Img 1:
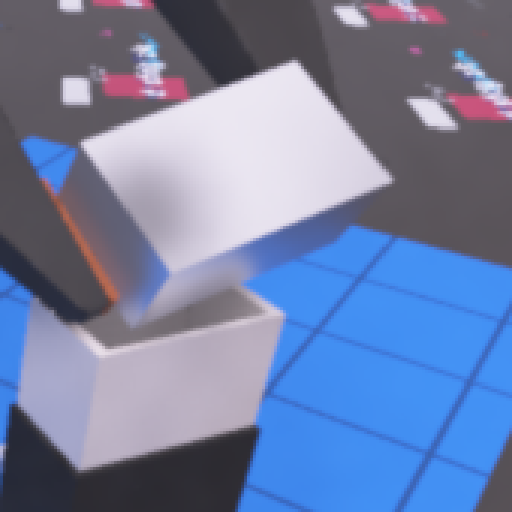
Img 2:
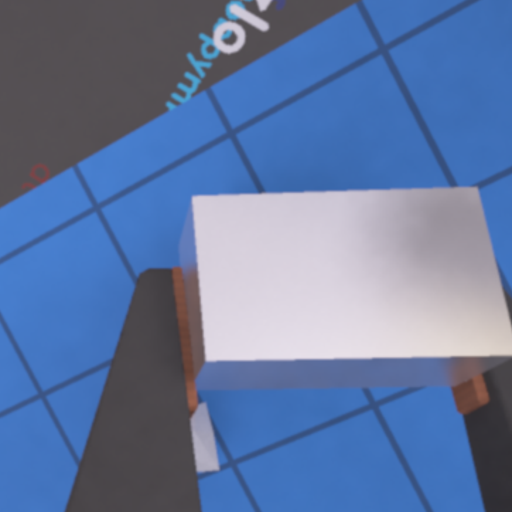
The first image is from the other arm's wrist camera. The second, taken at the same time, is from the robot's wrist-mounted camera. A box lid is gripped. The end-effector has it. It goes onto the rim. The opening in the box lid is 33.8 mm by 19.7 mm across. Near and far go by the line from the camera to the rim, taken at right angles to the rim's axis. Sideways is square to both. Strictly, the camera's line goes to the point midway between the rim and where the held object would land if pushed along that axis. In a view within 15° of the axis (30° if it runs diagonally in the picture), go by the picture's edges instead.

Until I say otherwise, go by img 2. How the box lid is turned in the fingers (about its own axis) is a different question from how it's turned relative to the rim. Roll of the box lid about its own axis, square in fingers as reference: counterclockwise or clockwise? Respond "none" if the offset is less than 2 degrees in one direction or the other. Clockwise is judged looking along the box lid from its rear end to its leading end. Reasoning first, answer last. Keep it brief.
Across its leading end, its midline runs from [183, 316] to [438, 310]
Square in the fingers, that would run from [183, 318] to [437, 308]
So it's rolled about 1° clockwise
=> none

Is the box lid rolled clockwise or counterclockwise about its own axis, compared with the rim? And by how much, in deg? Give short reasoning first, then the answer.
Across its leading end, its midline runs from [183, 316] to [438, 310]
Matched to the rim, that would run from [183, 306] to [440, 320]
So it's rolled about 5° counterclockwise
=> 5 degrees counterclockwise

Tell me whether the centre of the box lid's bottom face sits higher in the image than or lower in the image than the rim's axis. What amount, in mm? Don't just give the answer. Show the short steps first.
Leading end at [309, 313], rim at [337, 290]
Gap along the axis ≈ 11.7 mm
Pushed straight on, it lands at [301, 300]
Its miss has a component of 10.8 px down in the image
Scale that way ≈ 6.11 px/mm
Offset = 10.8 / 6.11 = 1.8 mm
=> 1.8 mm lower

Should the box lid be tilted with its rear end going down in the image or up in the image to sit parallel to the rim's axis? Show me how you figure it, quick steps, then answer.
Leading end at [309, 313]
10 mm back along its center line: [330, 289]
If it were straight, that would be at [318, 326]
The difference has a component of 36.6 px up in the image
At about 7.34 px/mm, that's 36.6 / 7.34 = 5.0 mm
Its rear end leans asin(5.0 / 10) = 30° that way, so its leading end points down in the image
=> Down

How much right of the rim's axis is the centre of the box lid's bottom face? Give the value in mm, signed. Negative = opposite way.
-5.4

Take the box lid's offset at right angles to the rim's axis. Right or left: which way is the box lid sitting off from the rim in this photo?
left
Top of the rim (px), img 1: [156, 304]
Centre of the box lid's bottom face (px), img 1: [193, 225]
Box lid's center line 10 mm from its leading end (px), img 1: [218, 187]
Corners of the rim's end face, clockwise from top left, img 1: [31, 295], [205, 259], [285, 314], [100, 357]
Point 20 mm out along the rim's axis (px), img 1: [181, 184]
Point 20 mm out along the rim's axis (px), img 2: [360, 313]
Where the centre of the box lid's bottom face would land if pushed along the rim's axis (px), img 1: [178, 293]

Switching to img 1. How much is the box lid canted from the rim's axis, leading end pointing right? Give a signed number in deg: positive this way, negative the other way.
-13

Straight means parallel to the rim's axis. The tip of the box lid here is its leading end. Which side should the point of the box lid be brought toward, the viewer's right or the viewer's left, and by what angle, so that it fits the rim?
The viewer's right, 13°

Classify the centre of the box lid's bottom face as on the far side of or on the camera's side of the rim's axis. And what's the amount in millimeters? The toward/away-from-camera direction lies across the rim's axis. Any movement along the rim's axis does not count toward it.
4.9 mm to the far side

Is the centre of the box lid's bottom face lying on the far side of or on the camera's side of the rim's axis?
Far side
